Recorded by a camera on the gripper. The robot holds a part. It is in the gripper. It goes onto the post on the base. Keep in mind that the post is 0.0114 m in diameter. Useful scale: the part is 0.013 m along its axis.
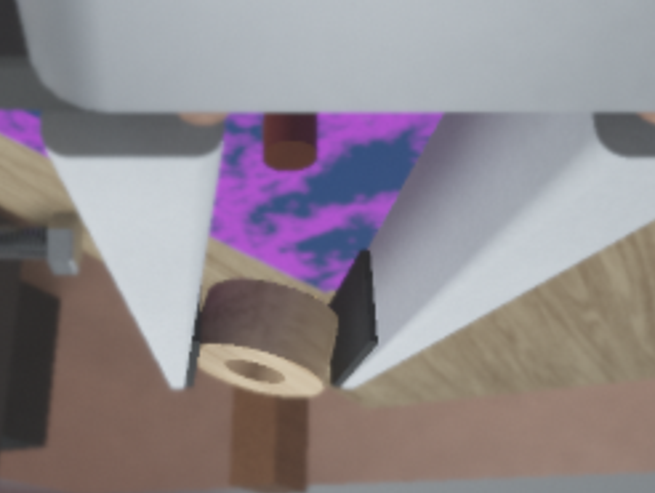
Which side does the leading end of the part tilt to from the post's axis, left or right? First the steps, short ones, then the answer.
Leading end at [272, 309]
10 mm back along its center line: [258, 357]
If it were straight, that would be at [270, 358]
The difference has a component of 12.2 px left
At about 5.38 px/mm, that's 12.2 / 5.38 = 2.3 mm
Its tail end leans asin(2.3 / 10) = 13° that way, so its leading end points right
=> Right
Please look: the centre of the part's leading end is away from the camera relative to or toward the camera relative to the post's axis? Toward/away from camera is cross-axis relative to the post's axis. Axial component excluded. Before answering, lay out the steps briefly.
Leading end at [272, 309], post at [289, 157]
Gap along the axis ≈ 33.9 mm
Pushed straight on, it lands at [276, 151]
Its miss has a component of 5.7 px toward the camera
Scale that way ≈ 2.82 px/mm
Offset = 5.7 / 2.82 = 2.0 mm
=> Toward
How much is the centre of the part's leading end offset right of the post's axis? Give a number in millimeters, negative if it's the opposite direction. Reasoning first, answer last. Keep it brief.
Leading end at [272, 309], post at [289, 157]
Gap along the axis ≈ 33.9 mm
Pushed straight on, it lands at [276, 151]
Its miss has a component of 13.2 px left
Scale that way ≈ 4.99 px/mm
Offset = 13.2 / 4.99 = 2.6 mm
=> -2.6
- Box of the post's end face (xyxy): [261, 140, 318, 172]
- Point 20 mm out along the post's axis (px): [287, 246]
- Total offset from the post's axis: 3.3 mm
